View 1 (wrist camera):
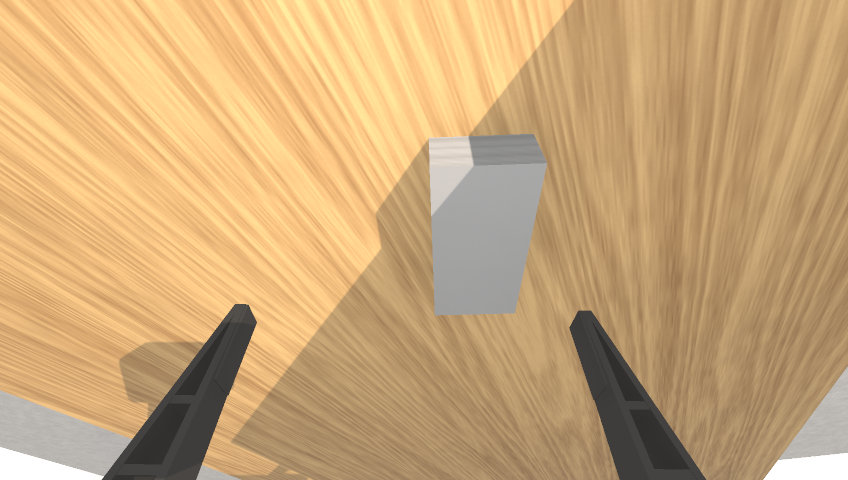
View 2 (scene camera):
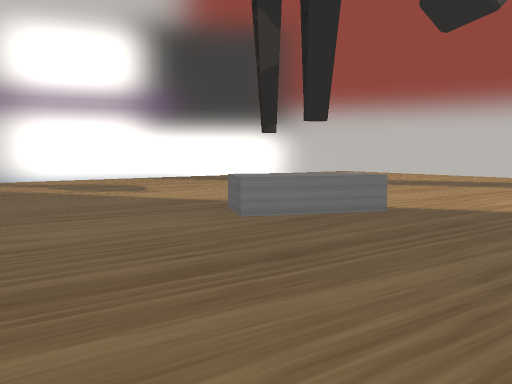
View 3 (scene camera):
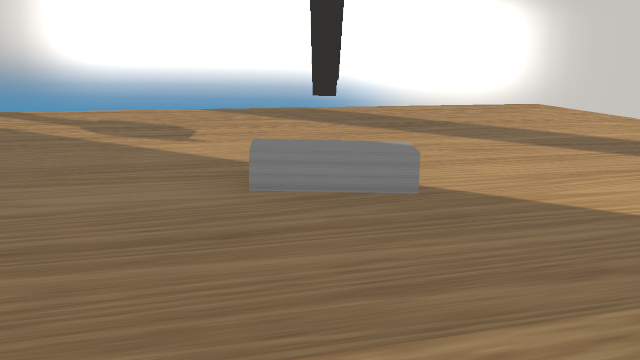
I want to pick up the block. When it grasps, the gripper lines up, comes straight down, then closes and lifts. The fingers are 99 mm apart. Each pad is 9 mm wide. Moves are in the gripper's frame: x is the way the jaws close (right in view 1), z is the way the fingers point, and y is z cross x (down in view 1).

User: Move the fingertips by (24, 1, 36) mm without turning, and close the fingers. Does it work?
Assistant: Yes.
